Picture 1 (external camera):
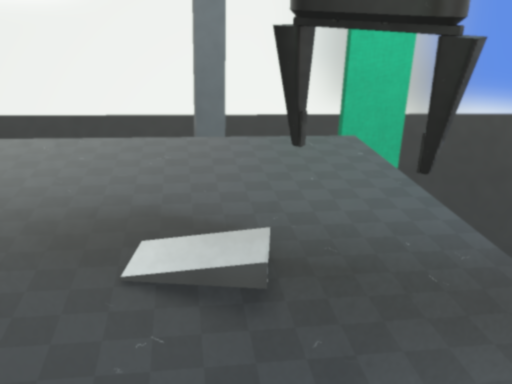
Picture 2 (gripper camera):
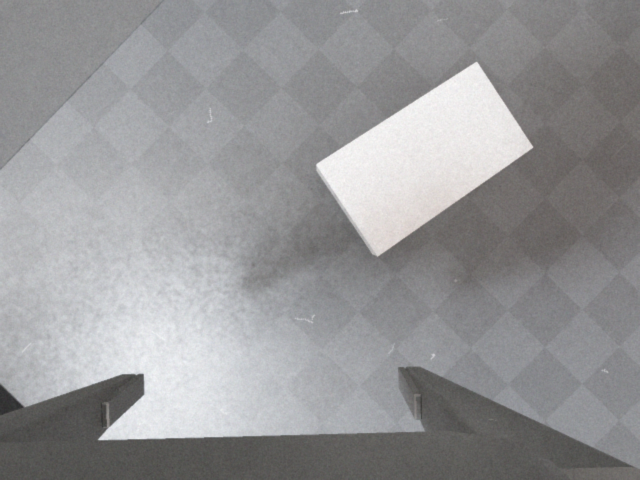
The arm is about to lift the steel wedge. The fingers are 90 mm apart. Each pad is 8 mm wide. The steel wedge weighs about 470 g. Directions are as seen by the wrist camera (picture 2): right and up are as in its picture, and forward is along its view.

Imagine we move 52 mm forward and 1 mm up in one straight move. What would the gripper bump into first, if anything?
Nothing

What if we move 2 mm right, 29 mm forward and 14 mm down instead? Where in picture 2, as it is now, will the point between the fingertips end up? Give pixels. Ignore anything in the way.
(283, 391)
